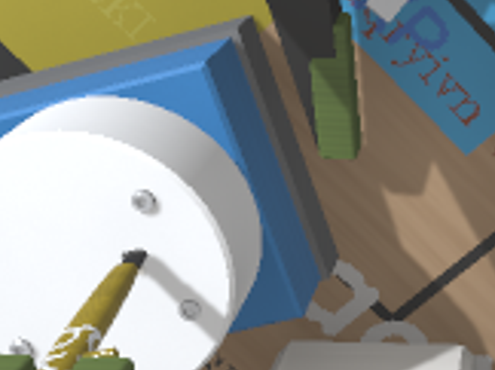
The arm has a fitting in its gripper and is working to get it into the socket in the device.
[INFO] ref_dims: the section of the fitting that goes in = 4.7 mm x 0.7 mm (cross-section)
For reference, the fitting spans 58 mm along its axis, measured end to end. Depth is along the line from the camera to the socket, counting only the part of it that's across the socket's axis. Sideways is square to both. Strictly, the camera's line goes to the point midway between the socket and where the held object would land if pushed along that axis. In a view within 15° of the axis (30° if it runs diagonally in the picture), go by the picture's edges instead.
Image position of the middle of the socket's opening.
(133, 253)
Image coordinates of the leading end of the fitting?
(136, 254)
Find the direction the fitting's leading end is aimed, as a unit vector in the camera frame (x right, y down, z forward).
[-0.03, -0.36, 0.93]
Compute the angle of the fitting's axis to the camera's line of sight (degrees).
33
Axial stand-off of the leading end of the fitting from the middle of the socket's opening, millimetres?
1.3 mm
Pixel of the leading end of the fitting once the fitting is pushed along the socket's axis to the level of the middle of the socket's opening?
(138, 251)
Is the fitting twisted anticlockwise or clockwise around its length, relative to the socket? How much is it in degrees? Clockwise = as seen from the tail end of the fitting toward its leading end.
Hard to tell from this view: probably between 9 degrees clockwise and 24 degrees anticlockwise. A closer look or another angle would help.
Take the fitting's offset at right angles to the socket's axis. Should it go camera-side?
No.
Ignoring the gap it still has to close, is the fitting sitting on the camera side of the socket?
Yes
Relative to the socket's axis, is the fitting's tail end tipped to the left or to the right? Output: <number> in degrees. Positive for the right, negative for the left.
+3
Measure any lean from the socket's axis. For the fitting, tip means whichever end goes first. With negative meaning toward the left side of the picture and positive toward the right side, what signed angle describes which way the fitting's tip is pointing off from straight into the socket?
-3°
